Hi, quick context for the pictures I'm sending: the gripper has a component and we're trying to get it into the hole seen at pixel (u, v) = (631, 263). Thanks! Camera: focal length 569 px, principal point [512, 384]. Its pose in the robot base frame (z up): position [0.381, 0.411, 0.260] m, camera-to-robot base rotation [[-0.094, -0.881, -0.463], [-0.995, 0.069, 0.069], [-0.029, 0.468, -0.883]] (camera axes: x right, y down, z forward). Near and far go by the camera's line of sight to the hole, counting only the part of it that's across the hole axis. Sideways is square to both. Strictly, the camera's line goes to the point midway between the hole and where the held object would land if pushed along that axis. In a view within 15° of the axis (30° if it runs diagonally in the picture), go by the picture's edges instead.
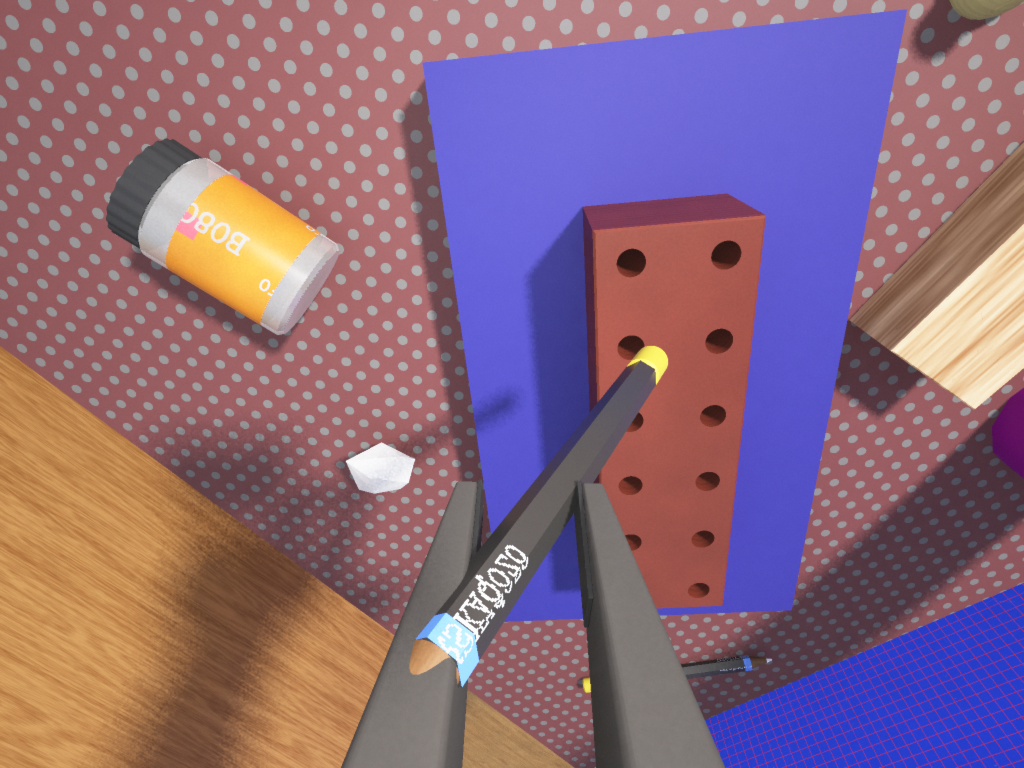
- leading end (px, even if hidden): [652, 359]
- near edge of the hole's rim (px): [625, 250]
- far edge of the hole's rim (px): [637, 275]
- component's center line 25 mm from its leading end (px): [628, 393]
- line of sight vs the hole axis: 19 degrees
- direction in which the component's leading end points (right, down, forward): [0.45, -0.38, 0.81]
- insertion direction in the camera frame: [0.03, -0.47, 0.88]
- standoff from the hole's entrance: 38.6 mm
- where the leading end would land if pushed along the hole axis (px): [631, 312]
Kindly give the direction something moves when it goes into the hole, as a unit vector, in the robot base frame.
[0.00, 0.00, -1.00]
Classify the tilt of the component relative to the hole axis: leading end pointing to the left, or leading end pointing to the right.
right
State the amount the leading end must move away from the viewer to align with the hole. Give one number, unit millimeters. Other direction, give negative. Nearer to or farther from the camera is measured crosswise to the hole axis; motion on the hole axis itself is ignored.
-16.2
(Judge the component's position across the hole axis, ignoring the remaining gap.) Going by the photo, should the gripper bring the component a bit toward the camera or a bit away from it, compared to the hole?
A bit toward the camera, 16.2 mm.
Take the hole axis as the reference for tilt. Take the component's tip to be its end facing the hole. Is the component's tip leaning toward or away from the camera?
It's leaning away from the camera.
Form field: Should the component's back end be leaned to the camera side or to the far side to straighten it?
The back end should be leaned 15° to the far side.
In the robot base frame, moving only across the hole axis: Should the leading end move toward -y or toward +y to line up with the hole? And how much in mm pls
0.3 mm +y
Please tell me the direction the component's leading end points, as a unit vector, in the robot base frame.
[-0.08, -0.42, -0.91]
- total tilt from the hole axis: 25 degrees
